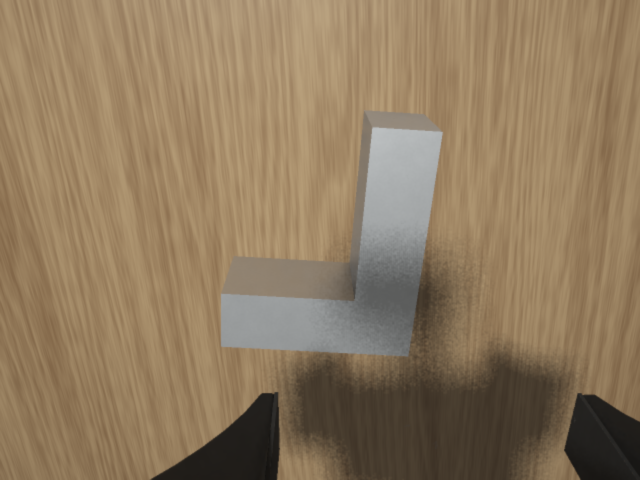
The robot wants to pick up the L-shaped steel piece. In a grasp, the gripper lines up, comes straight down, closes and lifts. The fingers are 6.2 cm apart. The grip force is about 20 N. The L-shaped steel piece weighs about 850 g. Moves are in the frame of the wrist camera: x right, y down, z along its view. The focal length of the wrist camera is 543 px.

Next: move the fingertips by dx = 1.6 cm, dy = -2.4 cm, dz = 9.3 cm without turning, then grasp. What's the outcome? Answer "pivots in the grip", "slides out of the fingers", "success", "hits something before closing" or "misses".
hits something before closing

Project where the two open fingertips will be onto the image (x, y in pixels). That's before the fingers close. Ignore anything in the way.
(338, 278) and (499, 279)
